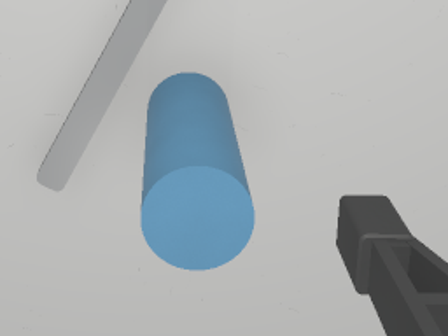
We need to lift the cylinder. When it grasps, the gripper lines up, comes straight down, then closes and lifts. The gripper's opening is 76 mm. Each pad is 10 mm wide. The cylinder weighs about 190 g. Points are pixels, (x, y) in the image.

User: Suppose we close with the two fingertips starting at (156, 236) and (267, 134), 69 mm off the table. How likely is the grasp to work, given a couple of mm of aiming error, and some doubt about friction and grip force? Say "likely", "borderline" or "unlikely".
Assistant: borderline
